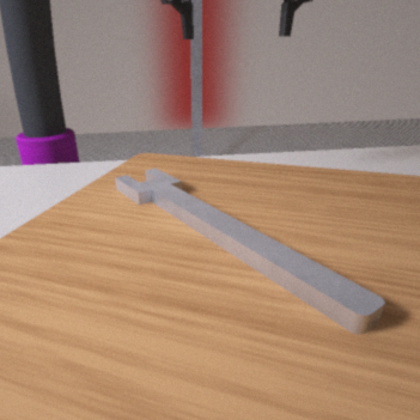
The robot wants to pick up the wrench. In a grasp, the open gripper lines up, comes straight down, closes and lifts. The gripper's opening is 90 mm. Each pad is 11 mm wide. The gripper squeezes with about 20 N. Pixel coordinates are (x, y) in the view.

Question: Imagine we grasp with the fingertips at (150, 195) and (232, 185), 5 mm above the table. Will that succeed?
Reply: No.
